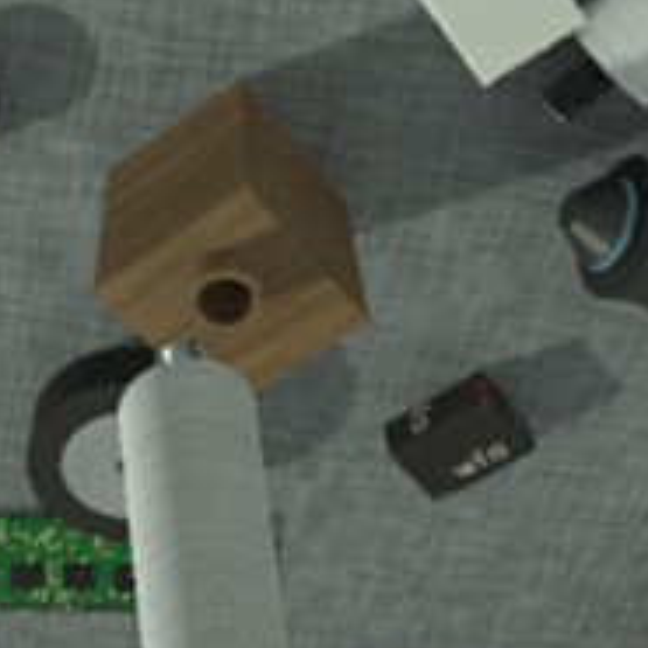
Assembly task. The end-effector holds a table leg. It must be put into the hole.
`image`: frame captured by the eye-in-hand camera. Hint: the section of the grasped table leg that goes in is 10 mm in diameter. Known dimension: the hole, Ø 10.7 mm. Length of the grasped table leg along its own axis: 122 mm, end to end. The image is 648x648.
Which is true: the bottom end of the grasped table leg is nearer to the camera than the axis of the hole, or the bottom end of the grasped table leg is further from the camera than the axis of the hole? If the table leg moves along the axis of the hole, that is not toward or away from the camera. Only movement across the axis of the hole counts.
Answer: Further
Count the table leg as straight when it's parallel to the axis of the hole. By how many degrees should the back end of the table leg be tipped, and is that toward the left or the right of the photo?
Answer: 5.0°, toward the left.
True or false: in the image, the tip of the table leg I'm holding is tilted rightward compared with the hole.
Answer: False
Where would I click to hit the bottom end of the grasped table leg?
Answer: (181, 359)
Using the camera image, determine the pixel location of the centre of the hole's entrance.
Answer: (226, 302)
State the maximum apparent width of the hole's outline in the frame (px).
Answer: 57
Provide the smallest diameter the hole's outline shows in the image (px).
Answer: 46
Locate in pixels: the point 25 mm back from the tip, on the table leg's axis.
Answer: (192, 457)
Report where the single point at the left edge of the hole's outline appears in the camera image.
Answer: (197, 302)
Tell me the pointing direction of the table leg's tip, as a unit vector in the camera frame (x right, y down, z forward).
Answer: [-0.09, -0.45, 0.89]
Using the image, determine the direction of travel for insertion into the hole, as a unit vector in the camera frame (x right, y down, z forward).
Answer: [-0.01, -0.47, 0.88]
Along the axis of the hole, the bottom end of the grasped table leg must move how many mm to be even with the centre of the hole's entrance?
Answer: 9 mm
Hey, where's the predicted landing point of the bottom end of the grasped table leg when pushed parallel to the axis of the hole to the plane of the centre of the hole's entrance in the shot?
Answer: (181, 329)
